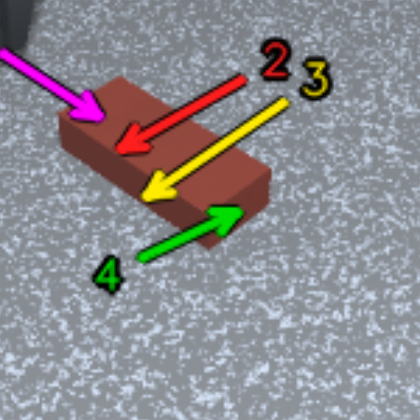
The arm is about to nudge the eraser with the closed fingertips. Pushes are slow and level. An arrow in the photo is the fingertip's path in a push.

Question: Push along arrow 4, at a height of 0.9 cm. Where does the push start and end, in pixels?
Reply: From [142, 257] to [236, 212]

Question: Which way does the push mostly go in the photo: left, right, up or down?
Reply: right

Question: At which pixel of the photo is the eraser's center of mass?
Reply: [161, 157]

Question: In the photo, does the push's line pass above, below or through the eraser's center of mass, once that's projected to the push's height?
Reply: Below it

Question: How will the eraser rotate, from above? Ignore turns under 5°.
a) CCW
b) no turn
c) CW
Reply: a
